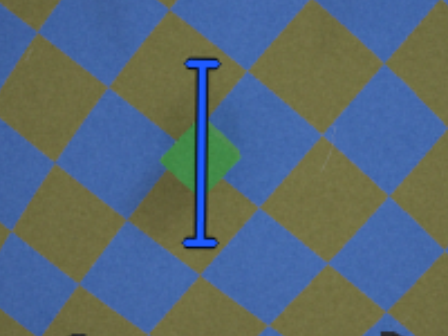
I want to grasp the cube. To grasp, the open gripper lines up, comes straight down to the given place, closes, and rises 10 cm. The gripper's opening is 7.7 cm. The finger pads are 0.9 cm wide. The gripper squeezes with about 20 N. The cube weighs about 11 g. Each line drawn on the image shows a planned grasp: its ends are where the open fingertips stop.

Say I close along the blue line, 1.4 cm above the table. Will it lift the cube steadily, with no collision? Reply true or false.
true
